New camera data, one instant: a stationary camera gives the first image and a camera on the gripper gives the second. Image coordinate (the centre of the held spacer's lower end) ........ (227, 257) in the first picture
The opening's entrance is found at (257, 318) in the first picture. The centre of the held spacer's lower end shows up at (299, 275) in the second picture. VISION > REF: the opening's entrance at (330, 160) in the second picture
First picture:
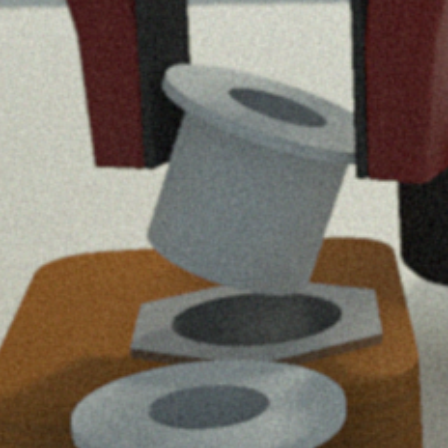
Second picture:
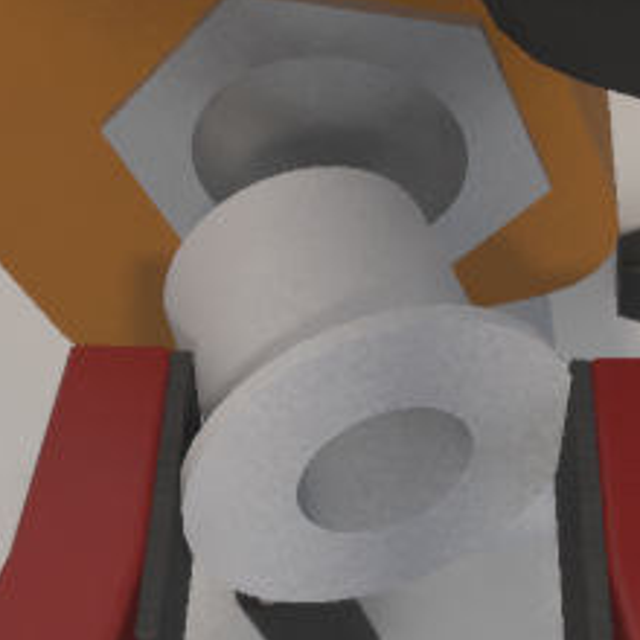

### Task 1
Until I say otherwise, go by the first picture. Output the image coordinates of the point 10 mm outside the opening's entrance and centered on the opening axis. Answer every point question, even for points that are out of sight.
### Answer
(253, 261)
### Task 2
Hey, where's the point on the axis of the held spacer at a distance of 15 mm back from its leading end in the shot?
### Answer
(255, 175)
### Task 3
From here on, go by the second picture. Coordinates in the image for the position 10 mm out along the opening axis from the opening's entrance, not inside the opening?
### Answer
(324, 232)
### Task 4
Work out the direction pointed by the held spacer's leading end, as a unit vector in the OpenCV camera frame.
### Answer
[-0.34, -0.69, 0.64]
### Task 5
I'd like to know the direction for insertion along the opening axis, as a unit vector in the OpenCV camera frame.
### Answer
[0.02, -0.80, 0.61]
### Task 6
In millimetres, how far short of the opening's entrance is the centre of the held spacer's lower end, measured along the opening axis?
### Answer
11.9 mm
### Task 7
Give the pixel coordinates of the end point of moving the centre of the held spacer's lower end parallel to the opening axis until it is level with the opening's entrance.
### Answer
(306, 189)
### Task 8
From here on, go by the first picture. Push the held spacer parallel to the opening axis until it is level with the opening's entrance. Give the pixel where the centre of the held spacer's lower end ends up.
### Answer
(232, 325)
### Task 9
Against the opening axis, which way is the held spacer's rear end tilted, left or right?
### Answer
right
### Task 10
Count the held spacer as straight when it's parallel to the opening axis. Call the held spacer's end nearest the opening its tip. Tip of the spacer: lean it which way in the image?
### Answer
Right
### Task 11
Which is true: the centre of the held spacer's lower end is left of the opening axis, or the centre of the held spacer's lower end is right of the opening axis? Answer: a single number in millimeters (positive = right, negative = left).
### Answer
-4.3
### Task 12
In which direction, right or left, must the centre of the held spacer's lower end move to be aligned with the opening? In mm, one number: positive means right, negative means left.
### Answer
4.3
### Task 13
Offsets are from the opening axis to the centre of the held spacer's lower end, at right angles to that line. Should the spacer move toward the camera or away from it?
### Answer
away
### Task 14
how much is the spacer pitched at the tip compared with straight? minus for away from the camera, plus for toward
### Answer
-3°
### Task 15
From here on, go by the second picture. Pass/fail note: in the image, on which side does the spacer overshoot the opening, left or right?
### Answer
Left
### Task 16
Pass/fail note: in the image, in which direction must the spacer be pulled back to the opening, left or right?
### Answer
Right
